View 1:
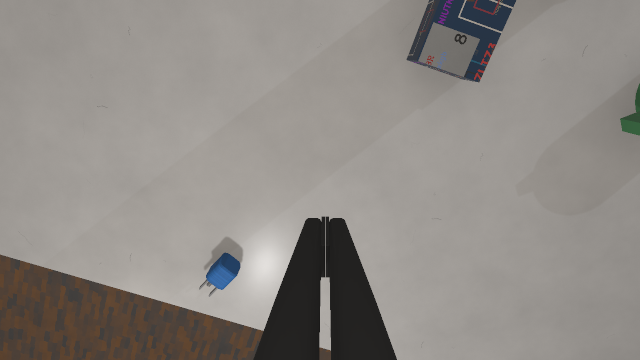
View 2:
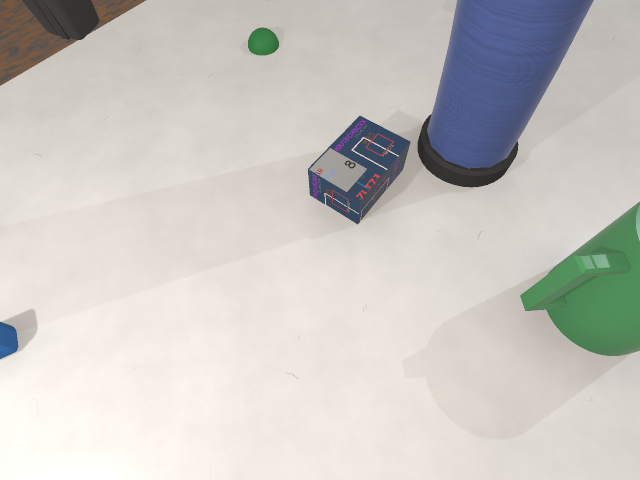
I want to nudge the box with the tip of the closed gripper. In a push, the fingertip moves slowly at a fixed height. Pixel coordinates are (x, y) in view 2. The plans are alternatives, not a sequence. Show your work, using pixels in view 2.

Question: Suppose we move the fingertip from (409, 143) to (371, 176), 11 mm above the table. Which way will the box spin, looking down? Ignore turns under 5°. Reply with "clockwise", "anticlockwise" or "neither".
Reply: Center of mass: (358, 169)
Looking along the push, its line passes 10 mm left of the center of mass.
Pushing on the left turns it clockwise.
Answer: clockwise

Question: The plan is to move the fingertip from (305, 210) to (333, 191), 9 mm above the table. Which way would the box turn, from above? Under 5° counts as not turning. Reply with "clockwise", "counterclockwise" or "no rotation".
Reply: Center of mass: (358, 169)
The line of the push goes through the center of mass.
That leaves almost no lever to turn it.
Answer: no rotation

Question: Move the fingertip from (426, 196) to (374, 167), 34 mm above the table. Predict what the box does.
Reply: Center of mass: (358, 169)
Looking along the push, its line passes 2 mm left of the center of mass.
That leaves almost no lever to turn it.
Answer: It slides along with almost no turn.

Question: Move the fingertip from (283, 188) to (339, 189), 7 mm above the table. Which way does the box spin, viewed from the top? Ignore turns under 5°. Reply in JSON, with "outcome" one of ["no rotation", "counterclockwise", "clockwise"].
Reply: Center of mass: (358, 169)
Looking along the push, its line passes 13 mm right of the center of mass.
Pushing on the right turns it counterclockwise.
Answer: {"outcome": "counterclockwise"}

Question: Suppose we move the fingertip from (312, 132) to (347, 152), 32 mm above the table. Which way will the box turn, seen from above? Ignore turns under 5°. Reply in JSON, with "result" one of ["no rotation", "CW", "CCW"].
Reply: Center of mass: (358, 169)
Looking along the push, its line passes 1 mm left of the center of mass.
That leaves almost no lever to turn it.
Answer: {"result": "no rotation"}
